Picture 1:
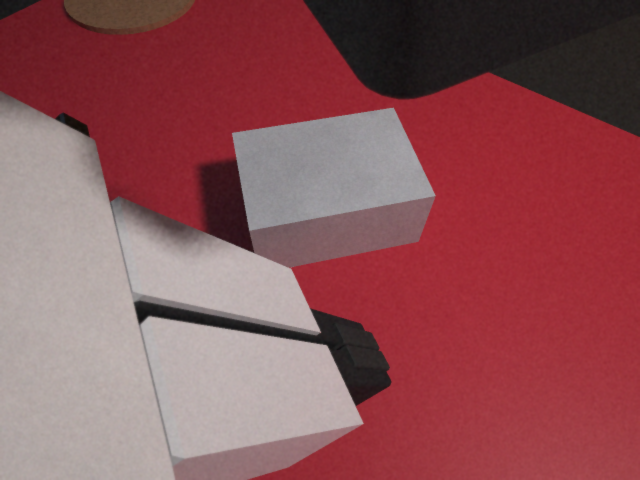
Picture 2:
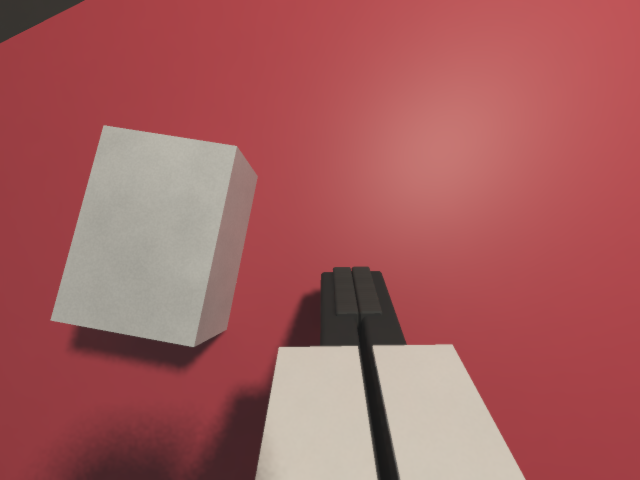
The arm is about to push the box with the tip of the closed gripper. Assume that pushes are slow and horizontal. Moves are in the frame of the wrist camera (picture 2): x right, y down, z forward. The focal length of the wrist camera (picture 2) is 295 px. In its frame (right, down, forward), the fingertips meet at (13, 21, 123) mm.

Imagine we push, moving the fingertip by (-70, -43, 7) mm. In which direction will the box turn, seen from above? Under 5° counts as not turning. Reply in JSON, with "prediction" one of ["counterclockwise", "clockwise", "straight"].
{"prediction": "counterclockwise"}
